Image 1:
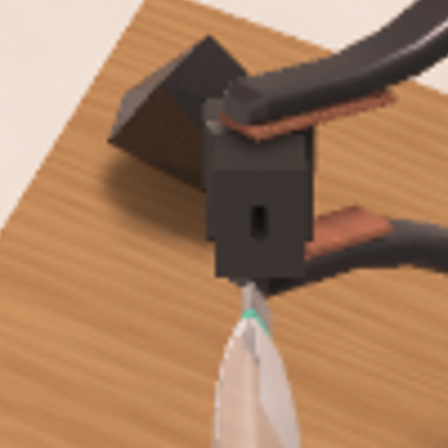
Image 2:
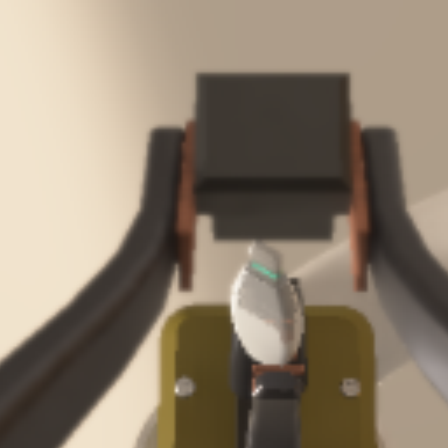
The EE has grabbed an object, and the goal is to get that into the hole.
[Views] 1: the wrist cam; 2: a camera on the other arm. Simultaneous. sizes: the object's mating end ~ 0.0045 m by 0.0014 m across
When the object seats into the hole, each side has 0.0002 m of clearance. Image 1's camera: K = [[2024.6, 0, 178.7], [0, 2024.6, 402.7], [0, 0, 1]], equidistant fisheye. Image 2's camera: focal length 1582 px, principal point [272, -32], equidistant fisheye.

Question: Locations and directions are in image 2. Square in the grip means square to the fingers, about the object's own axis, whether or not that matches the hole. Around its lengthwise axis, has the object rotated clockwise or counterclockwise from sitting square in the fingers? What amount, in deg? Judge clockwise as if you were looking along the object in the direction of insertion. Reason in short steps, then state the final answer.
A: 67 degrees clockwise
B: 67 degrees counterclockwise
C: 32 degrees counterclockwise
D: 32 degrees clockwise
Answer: Across its tip, its midline runs from [254, 242] to [276, 255]
Square in the fingers, that would run from [252, 248] to [278, 248]
So it's rolled about 32° counterclockwise
Final answer: C
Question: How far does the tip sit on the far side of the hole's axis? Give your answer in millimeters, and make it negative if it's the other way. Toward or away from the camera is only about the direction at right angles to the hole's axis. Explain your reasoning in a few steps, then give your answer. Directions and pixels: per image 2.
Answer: Image 2: tip at [265, 248], hole at [272, 197]
Image 1: tip at [256, 296], hole at [259, 224]
Let g be the gap along the axis, d the offset away from image 2's camera, and s the offset to the right in image 2
s ≈ -1.0 mm
In image 2 it looks 7.4 mm out along the axis: 0.33 g - 0.94 d - 0.01 s = 7.4
In image 1 it looks 8.6 mm out along the axis: 0.41 g - 0.01 d + 0.91 s = 8.6
Solving: g = 23.2 mm, d = 0.3 mm
Final answer: 0.3
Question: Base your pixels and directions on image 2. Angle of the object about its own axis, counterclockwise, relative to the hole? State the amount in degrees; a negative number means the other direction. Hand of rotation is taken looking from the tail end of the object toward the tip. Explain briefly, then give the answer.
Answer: Across its tip, its midline runs from [254, 242] to [276, 255]
Matched to the hole, that would run from [252, 248] to [278, 248]
So it's rolled about 32° counterclockwise
Final answer: 32
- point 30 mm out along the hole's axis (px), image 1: [260, 329]
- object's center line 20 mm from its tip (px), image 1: [258, 376]
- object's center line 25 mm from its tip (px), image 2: [266, 297]
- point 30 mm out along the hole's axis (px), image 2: [272, 265]
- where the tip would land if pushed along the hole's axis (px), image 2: [265, 194]
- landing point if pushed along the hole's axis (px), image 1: [256, 217]
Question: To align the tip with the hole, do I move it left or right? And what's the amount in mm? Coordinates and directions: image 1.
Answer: right, 0.4 mm
